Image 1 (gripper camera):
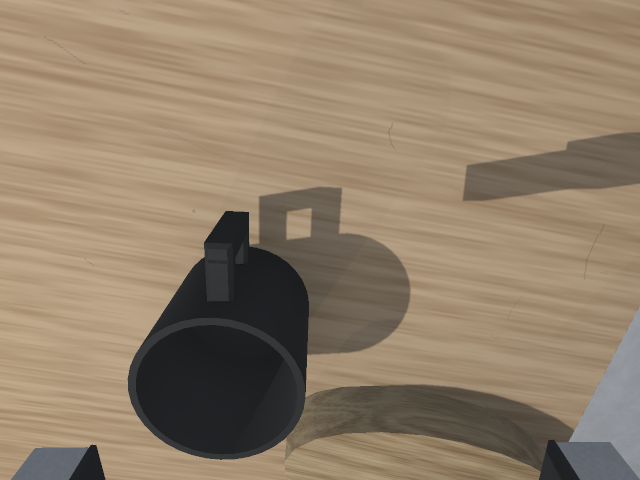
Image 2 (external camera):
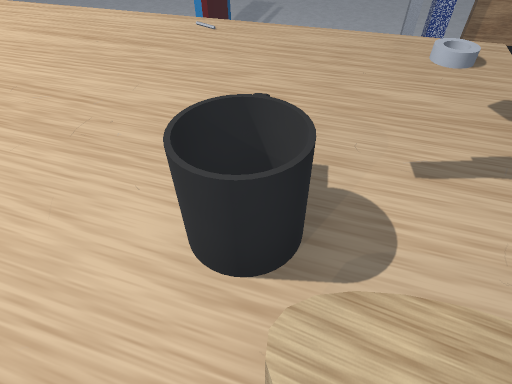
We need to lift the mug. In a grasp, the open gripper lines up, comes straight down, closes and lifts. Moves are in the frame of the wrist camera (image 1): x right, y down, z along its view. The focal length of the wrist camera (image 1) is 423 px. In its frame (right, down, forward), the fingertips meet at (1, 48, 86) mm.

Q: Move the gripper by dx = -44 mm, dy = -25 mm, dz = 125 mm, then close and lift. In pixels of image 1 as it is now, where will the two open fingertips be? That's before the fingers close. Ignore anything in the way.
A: (144, 286) and (320, 284)

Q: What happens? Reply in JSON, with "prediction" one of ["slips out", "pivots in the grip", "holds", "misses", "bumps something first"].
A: {"prediction": "holds"}

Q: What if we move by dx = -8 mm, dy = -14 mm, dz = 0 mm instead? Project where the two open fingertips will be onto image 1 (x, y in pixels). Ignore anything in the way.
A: (68, 407) and (501, 403)

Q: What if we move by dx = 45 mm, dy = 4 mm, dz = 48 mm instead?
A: (323, 405) and (601, 402)

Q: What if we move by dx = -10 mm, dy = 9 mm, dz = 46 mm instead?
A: (148, 423) and (431, 420)
